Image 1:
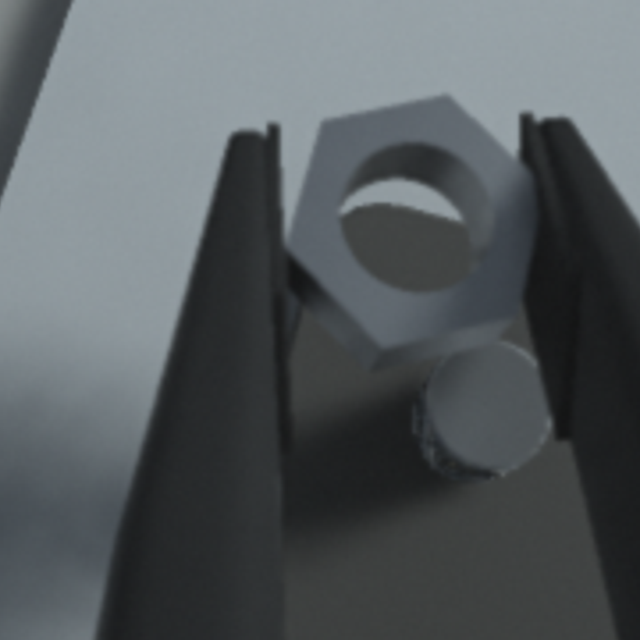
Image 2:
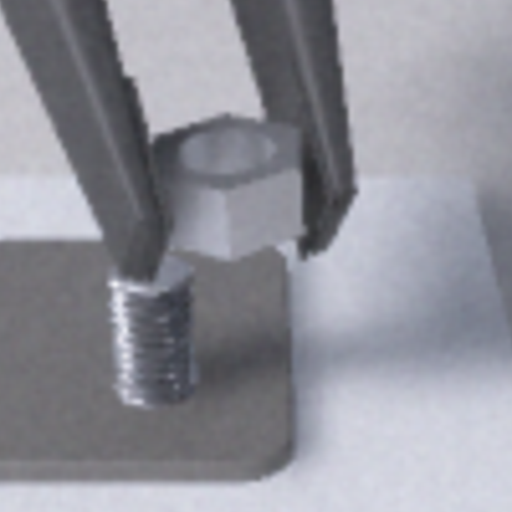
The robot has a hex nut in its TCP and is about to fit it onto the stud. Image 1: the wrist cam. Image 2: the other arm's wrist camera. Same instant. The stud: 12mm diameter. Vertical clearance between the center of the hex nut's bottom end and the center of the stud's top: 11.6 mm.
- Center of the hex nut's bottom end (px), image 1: (399,249)
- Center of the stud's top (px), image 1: (490,403)
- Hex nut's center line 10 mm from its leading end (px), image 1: (416,216)
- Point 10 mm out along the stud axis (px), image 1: (503,390)
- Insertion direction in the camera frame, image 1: [0.01, 0.39, 0.92]
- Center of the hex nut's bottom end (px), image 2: (231,220)
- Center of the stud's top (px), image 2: (151,270)
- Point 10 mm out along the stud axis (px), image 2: (148,204)
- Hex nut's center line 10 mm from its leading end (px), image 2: (225,152)
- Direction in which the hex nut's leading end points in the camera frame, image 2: [0.04, 0.79, 0.61]
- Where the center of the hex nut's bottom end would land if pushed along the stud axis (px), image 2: (232,298)
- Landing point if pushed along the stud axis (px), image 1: (392,274)
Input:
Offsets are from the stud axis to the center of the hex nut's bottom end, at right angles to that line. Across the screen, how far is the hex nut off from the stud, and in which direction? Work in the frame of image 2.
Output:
11.1 mm to the right
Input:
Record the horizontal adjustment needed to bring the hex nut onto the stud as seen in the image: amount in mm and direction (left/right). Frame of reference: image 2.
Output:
11.1 mm left
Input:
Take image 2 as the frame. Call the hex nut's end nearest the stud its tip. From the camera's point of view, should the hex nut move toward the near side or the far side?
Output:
Toward the far side.
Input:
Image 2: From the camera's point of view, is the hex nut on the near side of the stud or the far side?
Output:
The near side.
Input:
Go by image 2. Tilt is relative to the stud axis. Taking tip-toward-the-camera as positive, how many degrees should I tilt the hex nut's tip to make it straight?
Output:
5 degrees
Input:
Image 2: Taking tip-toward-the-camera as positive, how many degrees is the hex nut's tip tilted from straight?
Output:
-5 degrees
